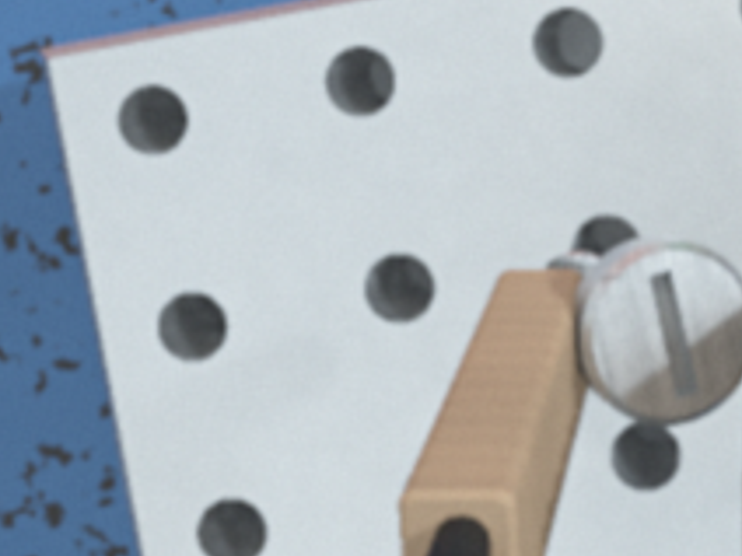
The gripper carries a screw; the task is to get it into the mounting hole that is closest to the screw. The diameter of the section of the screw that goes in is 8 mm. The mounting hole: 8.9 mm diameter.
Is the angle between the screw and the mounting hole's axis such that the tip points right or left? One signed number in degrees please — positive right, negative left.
-20
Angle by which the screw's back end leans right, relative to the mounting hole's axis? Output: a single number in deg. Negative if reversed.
20
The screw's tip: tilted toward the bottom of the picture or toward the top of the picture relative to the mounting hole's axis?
Down
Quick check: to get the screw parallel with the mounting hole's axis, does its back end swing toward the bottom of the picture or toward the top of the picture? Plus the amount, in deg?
Down, 4°
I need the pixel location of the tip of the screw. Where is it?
x=573, y=288
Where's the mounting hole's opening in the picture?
x=606, y=249
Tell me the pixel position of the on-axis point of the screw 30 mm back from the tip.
x=650, y=323
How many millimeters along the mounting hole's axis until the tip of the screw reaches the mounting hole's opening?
Hard to tell when looking along the axis: about 15 to 36 mm. A look from the side would help.
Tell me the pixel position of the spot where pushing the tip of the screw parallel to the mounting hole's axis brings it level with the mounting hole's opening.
x=607, y=242
